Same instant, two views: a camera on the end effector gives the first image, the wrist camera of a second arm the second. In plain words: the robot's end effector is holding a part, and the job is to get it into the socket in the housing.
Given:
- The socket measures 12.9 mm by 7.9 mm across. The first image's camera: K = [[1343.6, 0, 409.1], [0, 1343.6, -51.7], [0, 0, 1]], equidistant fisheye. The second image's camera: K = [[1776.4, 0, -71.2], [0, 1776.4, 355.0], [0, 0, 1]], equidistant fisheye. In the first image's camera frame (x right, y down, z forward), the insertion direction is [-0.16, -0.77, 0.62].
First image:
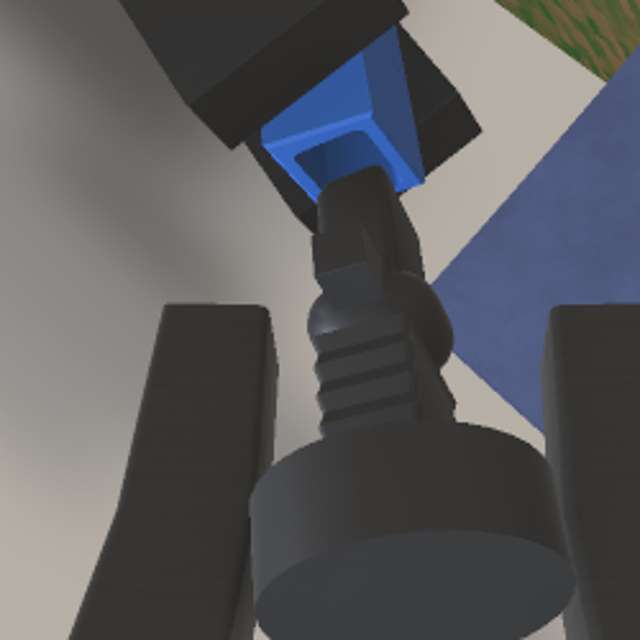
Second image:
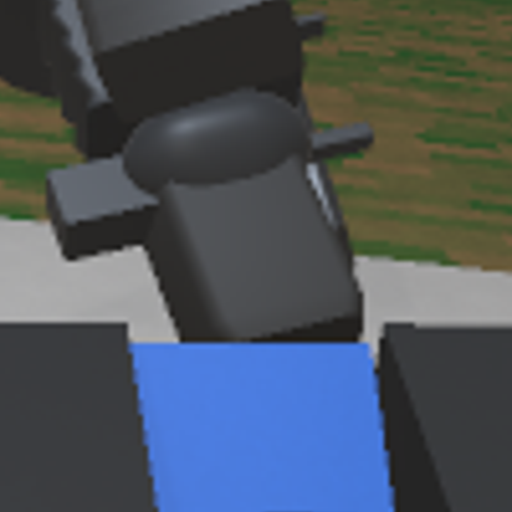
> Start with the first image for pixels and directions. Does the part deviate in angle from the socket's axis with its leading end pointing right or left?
right

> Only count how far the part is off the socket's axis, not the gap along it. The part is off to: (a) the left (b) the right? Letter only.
b

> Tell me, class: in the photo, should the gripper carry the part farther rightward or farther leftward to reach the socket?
It should carry it farther leftward.

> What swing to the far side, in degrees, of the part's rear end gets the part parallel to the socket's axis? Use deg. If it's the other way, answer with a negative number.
14

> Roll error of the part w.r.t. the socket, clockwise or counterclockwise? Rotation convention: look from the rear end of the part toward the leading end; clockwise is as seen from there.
clockwise

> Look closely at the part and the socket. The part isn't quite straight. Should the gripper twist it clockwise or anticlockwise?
anticlockwise

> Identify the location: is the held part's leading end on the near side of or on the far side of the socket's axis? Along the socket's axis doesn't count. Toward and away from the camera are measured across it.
far side

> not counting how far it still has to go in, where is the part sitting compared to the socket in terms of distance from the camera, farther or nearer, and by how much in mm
farther, 4.1 mm
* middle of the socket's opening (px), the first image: [347, 167]
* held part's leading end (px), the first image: [365, 205]
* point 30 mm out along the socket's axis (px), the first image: [394, 452]
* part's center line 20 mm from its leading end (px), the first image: [385, 365]
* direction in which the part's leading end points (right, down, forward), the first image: [-0.11, -0.61, 0.79]
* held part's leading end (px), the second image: [291, 353]
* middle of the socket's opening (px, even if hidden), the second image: [232, 383]
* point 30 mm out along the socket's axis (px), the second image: [195, 39]
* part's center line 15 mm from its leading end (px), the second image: [220, 182]
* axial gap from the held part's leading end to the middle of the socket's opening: 2.3 mm
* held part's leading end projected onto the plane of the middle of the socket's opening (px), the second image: [295, 382]
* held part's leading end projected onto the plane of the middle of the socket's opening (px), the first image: [362, 185]
